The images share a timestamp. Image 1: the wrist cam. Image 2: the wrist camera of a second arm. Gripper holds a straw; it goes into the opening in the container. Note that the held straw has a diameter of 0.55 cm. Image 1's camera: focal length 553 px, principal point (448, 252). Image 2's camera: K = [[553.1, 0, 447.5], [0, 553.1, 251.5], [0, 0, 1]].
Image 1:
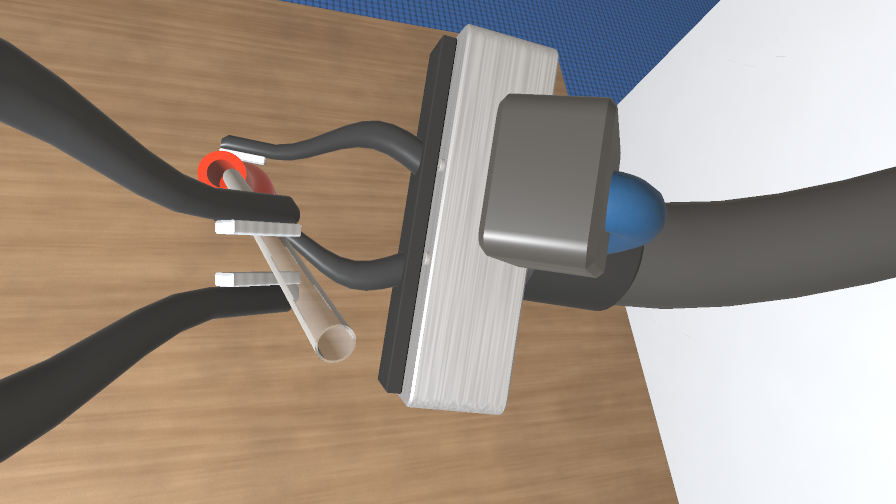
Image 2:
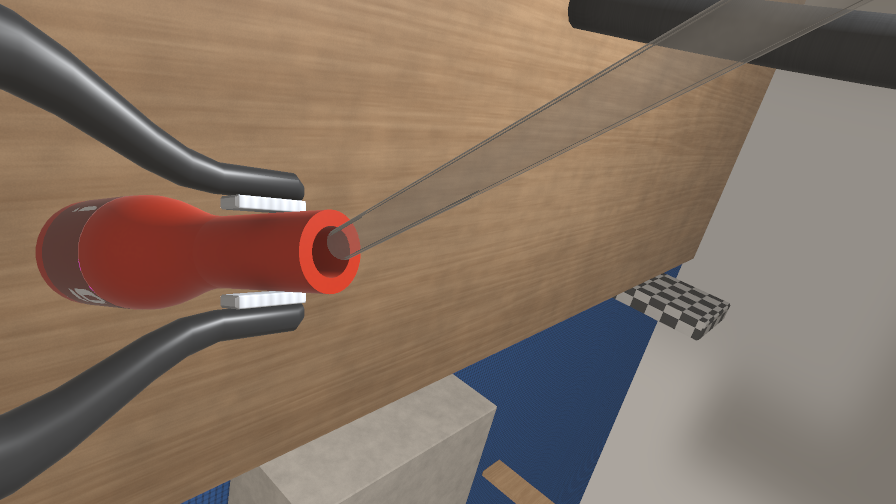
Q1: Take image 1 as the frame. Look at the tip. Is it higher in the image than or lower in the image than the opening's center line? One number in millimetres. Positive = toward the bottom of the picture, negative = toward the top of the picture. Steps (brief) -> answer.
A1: Tip at (232, 177), opening at (222, 173)
Gap along the axis ≈ 6.5 mm
Pushed straight in, it lands at (234, 179)
Its miss has a component of 5.8 px toward the bottom of the picture
Scale that way ≈ 3.0 px/mm
Offset = 5.8 / 3.0 = 1.9 mm
=> 1.9
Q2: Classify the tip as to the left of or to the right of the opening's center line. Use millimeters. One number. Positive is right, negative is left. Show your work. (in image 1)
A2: Tip at (232, 177), opening at (222, 173)
Gap along the axis ≈ 6.5 mm
Pushed straight in, it lands at (234, 179)
Its miss has a component of 12.4 px right
Scale that way ≈ 3.21 px/mm
Offset = 12.4 / 3.21 = 3.9 mm
=> 3.9
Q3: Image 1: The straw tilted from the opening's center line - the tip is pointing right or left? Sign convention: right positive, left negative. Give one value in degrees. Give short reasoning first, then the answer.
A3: Tip at (232, 177)
50 mm back along its center line: (254, 213)
If it were straight, that would be at (206, 148)
The difference has a component of 46.2 px right
At about 4.44 px/mm, that's 46.2 / 4.44 = 10.4 mm
Its back end leans asin(10.4 / 50) = 12° that way, so its tip points left
=> -12
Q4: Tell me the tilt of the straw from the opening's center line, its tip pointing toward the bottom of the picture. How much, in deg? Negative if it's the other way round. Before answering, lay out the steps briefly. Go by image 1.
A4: Tip at (232, 177)
50 mm back along its center line: (254, 213)
If it were straight, that would be at (206, 148)
The difference has a component of 61.2 px toward the bottom of the picture
At about 4.16 px/mm, that's 61.2 / 4.16 = 14.7 mm
Its back end leans asin(14.7 / 50) = 17° that way, so its tip points toward the top of the picture
=> -17
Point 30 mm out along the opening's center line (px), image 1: (207, 158)
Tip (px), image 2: (341, 244)
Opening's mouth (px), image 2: (331, 251)
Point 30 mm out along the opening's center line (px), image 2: (475, 251)
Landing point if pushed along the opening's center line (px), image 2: (314, 244)
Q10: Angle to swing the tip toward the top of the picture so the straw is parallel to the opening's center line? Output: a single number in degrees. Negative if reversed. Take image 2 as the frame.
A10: 15
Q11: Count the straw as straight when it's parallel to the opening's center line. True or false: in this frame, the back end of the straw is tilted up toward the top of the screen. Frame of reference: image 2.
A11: True
